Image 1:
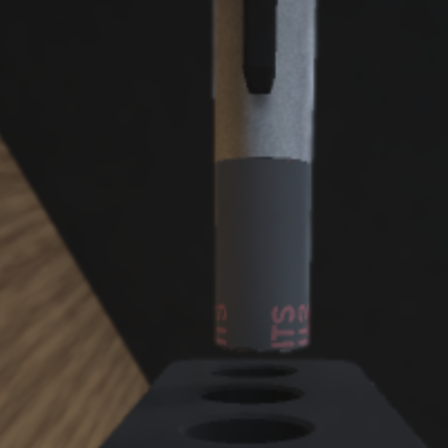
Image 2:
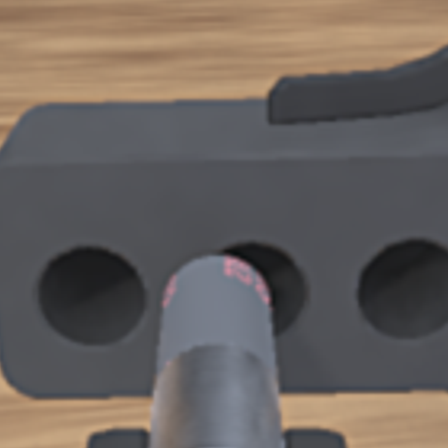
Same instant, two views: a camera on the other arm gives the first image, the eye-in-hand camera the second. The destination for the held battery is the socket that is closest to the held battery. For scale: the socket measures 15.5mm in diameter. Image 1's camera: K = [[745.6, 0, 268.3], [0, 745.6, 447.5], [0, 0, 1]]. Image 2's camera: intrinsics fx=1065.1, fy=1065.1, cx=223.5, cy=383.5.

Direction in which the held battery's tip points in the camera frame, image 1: [-0.01, 0.97, 0.25]
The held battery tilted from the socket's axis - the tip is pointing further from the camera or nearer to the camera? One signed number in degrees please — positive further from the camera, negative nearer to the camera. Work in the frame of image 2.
0
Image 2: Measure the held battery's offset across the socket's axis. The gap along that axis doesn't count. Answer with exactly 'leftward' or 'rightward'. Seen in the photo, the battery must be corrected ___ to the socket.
rightward
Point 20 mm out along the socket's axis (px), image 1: [249, 257]
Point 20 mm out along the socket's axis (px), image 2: [256, 360]
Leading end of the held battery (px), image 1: [262, 345]
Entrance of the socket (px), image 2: [251, 296]
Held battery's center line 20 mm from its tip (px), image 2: [216, 371]
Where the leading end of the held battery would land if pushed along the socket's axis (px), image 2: [216, 285]
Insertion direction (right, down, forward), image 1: [0.00, 0.97, 0.25]
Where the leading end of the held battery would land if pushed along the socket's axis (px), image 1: [262, 387]
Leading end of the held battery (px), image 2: [216, 304]
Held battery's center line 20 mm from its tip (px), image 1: [263, 212]
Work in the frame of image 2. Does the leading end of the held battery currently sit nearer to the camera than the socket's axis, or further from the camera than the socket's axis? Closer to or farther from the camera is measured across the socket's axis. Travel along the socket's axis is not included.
Nearer
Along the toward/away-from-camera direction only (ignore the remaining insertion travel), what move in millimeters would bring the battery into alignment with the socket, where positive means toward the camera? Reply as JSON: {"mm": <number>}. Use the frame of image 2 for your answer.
{"mm": -1.9}
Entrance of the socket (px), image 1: [250, 393]
